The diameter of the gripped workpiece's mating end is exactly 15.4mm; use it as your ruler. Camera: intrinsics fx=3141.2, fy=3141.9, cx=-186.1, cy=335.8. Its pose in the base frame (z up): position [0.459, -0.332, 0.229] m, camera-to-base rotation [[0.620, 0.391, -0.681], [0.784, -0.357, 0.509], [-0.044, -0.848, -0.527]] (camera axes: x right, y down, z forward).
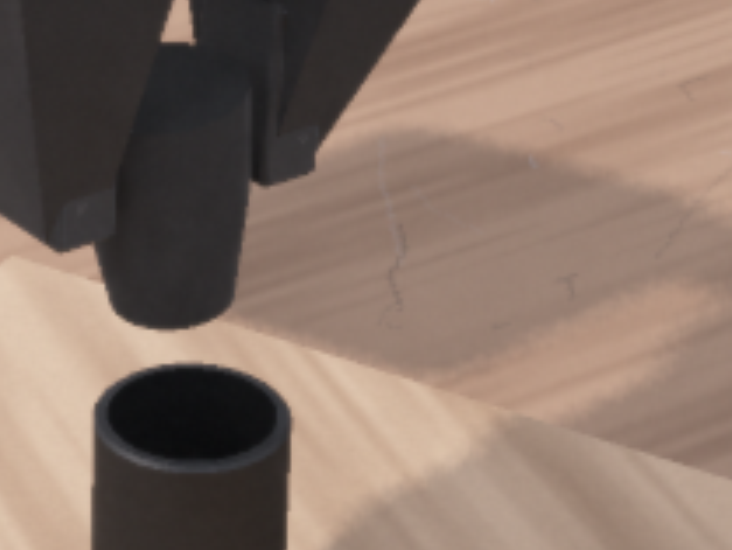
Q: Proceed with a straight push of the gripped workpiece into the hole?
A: Not yet. Tilt the gripped workpiece's tail end 4° right and 3° to the far side, pivoting on its lower end. Shift the gripped workpiece 2.1 mm right and 6.6 mm to the near side. Then guide it straight in.
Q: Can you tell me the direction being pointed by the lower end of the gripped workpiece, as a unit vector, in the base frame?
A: [0.01, 0.09, -1.00]
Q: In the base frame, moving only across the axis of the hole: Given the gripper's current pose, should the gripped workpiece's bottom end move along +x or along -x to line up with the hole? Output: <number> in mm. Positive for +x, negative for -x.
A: +6.2
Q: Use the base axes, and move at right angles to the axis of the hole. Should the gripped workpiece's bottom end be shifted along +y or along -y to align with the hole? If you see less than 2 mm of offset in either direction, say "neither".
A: -y
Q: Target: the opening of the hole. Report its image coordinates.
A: (191, 413)
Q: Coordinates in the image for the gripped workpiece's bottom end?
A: (171, 294)
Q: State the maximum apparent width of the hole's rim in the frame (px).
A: 170
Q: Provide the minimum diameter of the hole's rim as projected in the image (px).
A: 92
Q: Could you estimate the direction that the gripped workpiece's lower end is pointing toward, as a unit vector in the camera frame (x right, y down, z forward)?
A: [0.12, 0.82, 0.56]
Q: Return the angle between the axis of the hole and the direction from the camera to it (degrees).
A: 57
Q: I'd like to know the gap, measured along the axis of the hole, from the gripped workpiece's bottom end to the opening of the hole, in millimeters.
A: 8.8
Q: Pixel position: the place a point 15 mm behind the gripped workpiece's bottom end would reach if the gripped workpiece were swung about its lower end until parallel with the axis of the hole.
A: (174, 153)
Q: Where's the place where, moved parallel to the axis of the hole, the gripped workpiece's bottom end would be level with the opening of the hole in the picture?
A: (170, 374)
